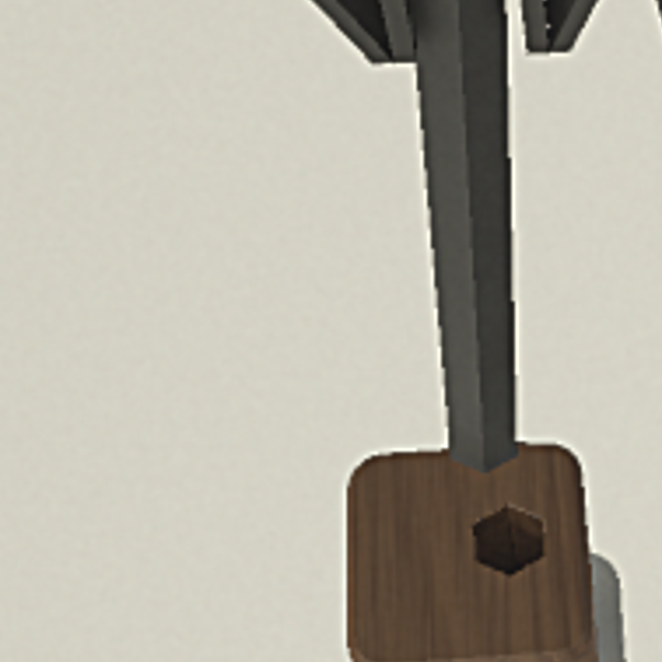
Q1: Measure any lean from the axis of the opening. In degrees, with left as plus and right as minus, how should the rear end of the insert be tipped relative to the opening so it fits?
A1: +4°
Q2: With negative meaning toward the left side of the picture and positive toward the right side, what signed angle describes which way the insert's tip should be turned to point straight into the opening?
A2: +4°
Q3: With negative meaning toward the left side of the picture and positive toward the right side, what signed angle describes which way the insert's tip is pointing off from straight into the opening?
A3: -4°
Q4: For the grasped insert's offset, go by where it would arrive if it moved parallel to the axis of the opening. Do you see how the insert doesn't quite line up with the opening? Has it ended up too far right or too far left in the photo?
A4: It's ended up too far left.
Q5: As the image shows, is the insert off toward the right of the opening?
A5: No
